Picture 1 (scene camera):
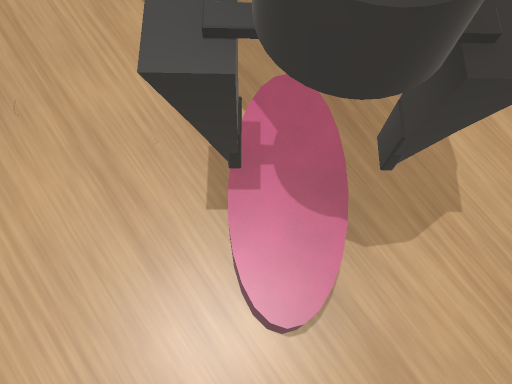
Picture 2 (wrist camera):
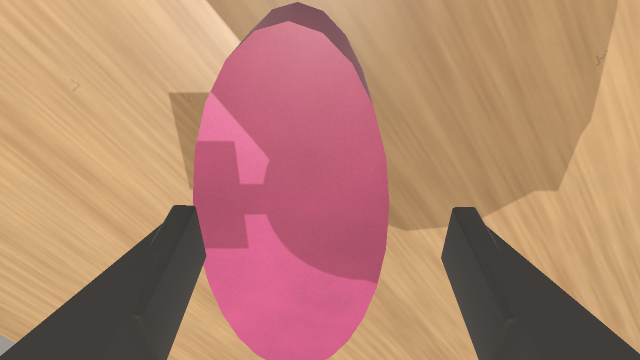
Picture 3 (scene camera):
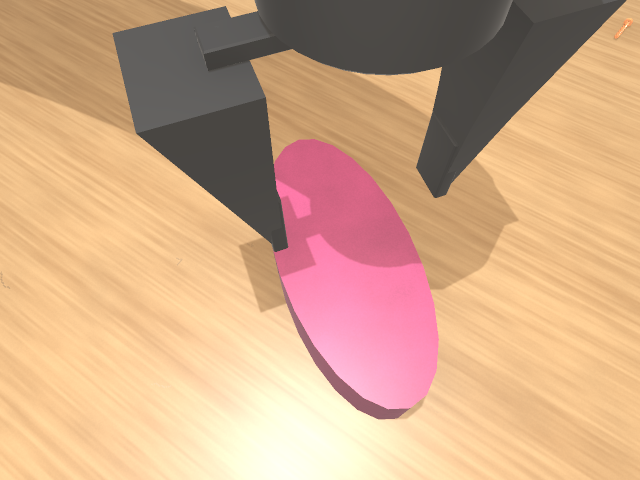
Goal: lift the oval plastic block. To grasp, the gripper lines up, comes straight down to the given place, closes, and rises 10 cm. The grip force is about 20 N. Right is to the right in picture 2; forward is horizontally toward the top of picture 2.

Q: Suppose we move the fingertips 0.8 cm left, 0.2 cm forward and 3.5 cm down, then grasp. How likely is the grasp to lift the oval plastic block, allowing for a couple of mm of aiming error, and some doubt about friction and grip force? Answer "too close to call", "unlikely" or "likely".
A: too close to call
